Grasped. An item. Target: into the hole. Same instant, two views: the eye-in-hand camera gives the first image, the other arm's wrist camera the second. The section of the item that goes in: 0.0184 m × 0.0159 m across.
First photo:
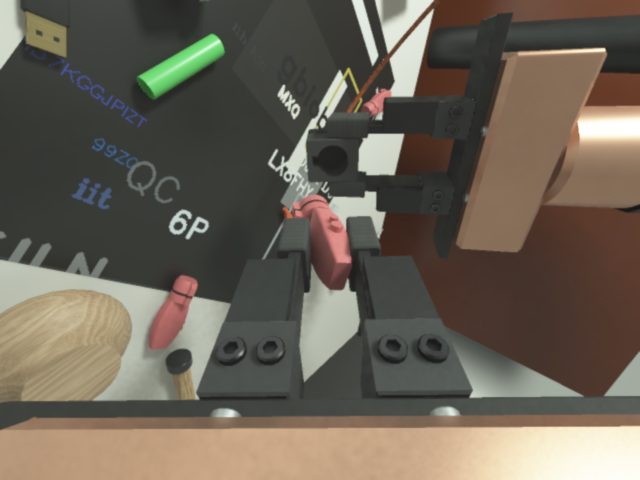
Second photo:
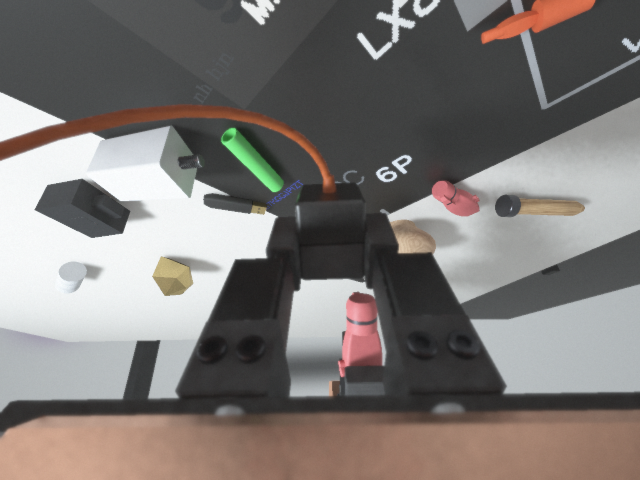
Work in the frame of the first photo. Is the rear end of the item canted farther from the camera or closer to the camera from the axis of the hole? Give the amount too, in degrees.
Closer, 1°
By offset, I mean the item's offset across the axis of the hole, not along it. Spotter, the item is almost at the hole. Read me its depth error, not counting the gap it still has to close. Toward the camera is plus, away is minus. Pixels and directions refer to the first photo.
-14.8 mm
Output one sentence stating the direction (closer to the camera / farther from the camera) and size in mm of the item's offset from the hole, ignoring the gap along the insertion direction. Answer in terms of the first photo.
The item is 14.8 mm farther from the camera.
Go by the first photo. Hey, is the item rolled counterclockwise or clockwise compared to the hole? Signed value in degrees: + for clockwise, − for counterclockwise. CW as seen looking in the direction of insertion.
+15
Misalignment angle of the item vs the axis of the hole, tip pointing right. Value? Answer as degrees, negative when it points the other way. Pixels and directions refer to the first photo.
-12
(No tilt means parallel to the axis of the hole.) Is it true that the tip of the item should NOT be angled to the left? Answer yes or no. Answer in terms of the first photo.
yes
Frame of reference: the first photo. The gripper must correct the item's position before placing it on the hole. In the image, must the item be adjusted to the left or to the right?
To the right
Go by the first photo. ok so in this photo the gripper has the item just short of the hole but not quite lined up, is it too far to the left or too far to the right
too far to the left
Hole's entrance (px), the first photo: [332, 161]
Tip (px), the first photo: [311, 206]
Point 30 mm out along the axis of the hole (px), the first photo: [334, 180]
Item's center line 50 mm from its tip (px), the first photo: [335, 265]
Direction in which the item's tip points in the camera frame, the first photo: [-0.20, -0.53, 0.83]
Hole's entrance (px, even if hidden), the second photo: [332, 261]
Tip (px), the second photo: [361, 298]
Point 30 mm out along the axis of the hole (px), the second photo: [334, 316]
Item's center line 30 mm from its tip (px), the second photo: [362, 350]
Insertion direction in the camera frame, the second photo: [-0.05, -0.91, -0.41]
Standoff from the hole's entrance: 28.2 mm
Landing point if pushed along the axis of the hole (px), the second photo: [362, 248]
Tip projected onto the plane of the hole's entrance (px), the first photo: [313, 186]
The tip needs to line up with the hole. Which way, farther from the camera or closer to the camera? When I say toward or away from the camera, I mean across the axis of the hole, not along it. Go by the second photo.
Closer
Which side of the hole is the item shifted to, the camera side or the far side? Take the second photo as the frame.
The far side, 12.6 mm.
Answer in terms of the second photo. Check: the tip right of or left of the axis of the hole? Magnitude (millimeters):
Right, 13.6 mm
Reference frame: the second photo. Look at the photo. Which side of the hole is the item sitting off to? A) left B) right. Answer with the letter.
B
